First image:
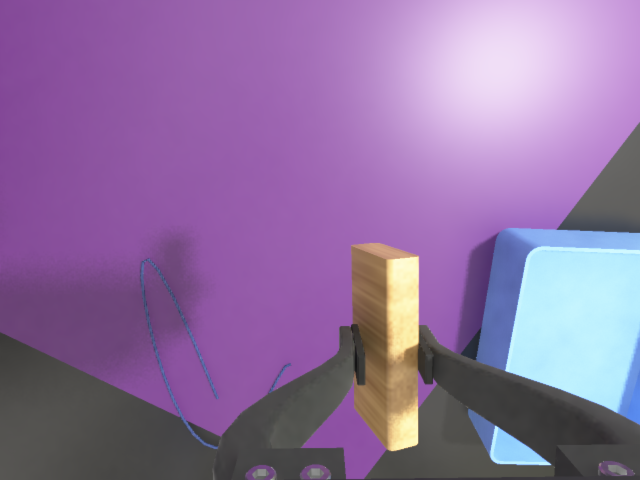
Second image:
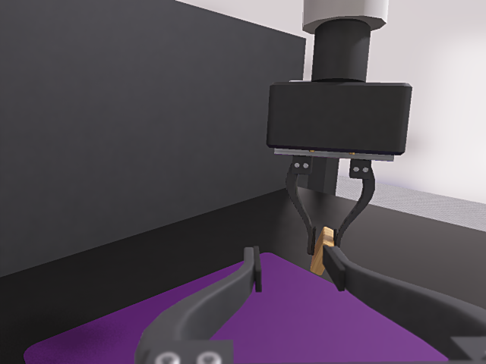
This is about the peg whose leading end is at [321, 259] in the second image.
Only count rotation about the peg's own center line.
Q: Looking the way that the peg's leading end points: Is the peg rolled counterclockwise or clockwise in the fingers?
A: counterclockwise
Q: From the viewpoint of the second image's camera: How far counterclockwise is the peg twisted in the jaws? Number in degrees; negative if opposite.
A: -18.8
